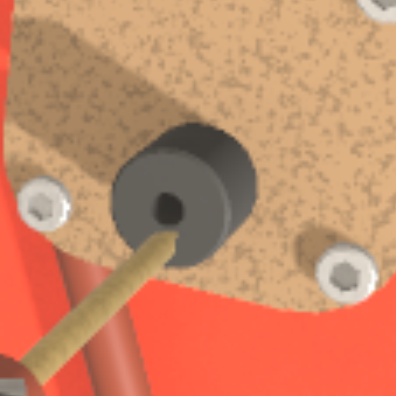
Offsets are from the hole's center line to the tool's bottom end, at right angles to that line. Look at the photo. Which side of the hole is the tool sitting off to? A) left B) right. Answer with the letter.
B

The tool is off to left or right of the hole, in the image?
Right
